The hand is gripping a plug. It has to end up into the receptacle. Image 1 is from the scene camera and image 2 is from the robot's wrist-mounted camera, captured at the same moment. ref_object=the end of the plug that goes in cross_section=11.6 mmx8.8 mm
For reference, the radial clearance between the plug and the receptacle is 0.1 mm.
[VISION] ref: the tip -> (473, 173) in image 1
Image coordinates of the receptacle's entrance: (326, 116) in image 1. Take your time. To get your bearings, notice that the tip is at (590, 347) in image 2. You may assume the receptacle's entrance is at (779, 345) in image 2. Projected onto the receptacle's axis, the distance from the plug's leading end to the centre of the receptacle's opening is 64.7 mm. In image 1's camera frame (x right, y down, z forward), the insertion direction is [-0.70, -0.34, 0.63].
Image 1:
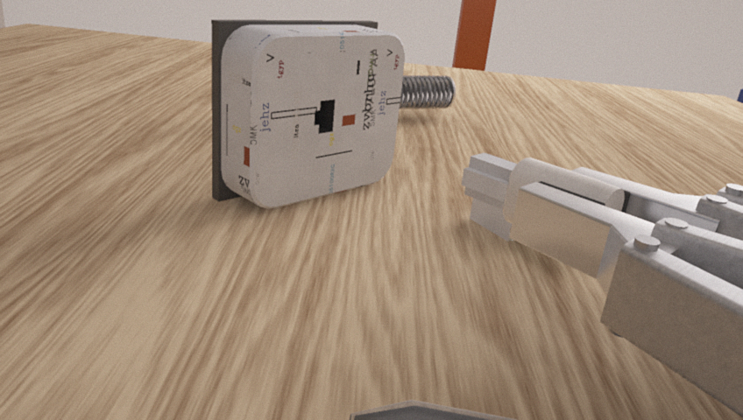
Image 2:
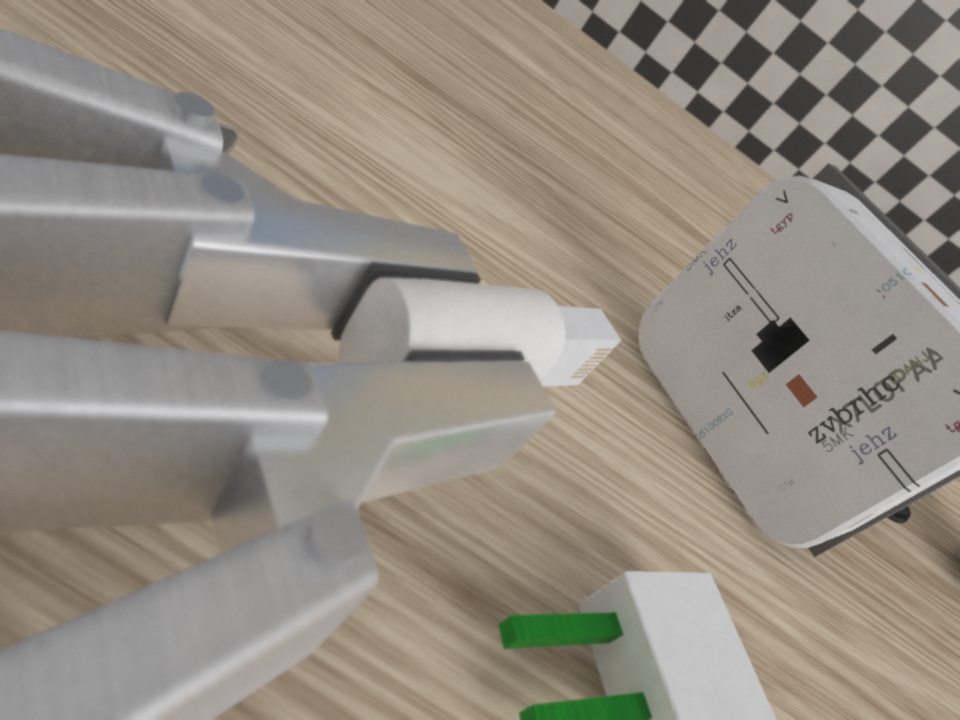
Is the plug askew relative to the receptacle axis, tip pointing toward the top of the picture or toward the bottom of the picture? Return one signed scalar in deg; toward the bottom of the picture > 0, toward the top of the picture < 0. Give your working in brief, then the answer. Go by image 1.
Tip at (473, 173)
10 mm back along its center line: (502, 184)
If it were straight, that would be at (502, 184)
The difference has a component of 0.0 px toward the bottom of the picture
At about 3.61 px/mm, that's 0.0 / 3.61 = 0.0 mm
Its rear end leans asin(0.0 / 10) = 0° that way
So: 0
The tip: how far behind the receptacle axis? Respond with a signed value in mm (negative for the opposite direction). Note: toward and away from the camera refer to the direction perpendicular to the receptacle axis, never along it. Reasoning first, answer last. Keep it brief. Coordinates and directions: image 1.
Image 1: tip at (473, 173), receptacle at (326, 116)
Image 2: tip at (590, 347), receptacle at (779, 345)
Let g be the gap along the axis, d the offset away from image 1's camera, and s the offset downward in image 1
s ≈ 0.8 mm
In image 1 it looks 45.1 mm out along the axis: 0.69 g + 0.73 d = 45.1
In image 2 it looks 1.0 mm across the axis (down is positive): 0.94 d + 0.34 s = 1.0
Solving: g = 64.5 mm, d = 0.8 mm
So: 0.8
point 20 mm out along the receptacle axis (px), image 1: (365, 130)
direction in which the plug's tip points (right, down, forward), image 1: [-0.70, -0.34, 0.63]
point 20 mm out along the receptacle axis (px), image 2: (733, 344)
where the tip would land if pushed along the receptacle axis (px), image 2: (777, 350)
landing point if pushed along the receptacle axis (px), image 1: (327, 119)
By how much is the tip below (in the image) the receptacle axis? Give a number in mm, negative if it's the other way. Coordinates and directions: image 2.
1.0
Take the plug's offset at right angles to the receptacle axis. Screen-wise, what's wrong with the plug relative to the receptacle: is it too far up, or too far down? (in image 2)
It's too far down on the screen.
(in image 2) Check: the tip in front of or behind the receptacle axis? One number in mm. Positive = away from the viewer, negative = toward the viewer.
0.4
